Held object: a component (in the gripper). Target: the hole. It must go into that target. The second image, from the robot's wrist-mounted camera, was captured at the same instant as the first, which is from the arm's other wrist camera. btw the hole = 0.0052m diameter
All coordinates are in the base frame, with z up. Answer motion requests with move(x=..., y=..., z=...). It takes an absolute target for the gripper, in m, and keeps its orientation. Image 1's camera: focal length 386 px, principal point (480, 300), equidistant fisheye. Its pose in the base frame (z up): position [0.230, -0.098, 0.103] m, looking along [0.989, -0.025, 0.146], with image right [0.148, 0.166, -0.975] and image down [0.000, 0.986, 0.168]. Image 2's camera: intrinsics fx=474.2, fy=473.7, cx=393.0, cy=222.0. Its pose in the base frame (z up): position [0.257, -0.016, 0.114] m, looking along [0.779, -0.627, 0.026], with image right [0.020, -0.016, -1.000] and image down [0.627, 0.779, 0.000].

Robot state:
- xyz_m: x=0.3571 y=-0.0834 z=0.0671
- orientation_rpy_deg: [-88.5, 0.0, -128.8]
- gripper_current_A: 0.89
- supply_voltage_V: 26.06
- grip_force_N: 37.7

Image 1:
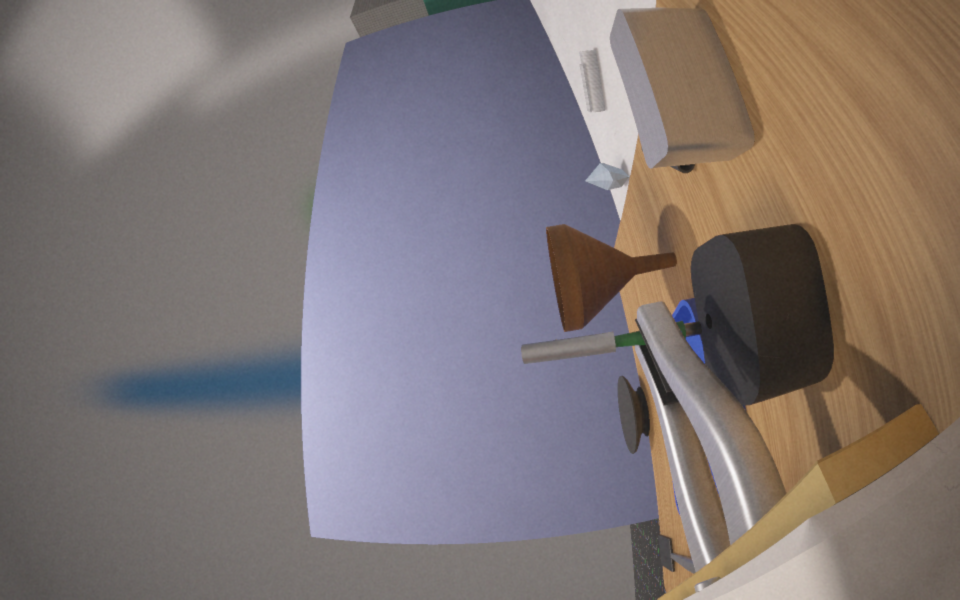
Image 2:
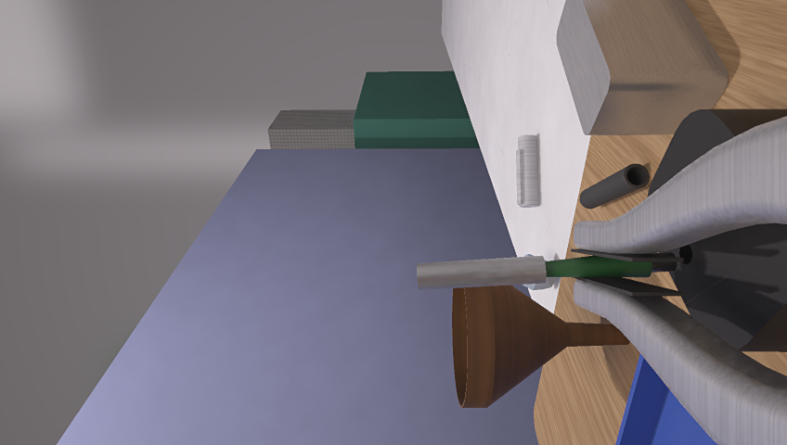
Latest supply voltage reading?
26.06 V
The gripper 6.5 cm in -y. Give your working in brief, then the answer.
Now at x=0.3571 y=-0.0834 z=0.0671
Move by x=0.0000 y=-0.0650 z=0.0000
x: 0.3571 + 0.0000 = 0.3571
y: -0.0834 - 0.0650 = -0.1484
z: 0.0671 + 0.0000 = 0.0671
Answer: move(x=0.3571, y=-0.1484, z=0.0671)
